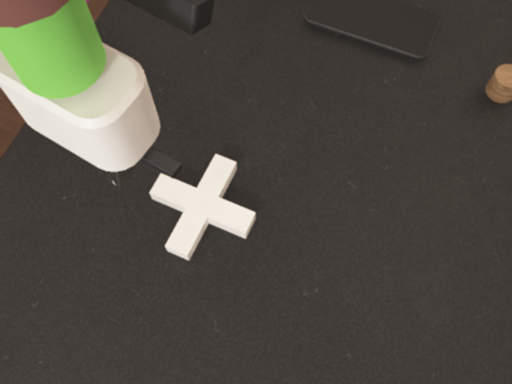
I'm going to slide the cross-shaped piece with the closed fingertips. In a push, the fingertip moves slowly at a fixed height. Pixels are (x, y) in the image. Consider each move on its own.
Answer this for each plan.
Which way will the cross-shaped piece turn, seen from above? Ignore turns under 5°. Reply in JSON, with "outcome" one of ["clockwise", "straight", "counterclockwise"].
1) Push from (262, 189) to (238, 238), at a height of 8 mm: {"outcome": "clockwise"}
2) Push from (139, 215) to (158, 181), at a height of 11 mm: {"outcome": "clockwise"}
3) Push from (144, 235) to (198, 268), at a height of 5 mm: {"outcome": "counterclockwise"}
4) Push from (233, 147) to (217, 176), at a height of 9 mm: {"outcome": "straight"}
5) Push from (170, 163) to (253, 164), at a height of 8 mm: {"outcome": "clockwise"}
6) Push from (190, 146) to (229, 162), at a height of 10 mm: {"outcome": "clockwise"}
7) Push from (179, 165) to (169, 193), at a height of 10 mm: {"outcome": "counterclockwise"}
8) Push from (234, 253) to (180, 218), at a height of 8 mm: {"outcome": "clockwise"}
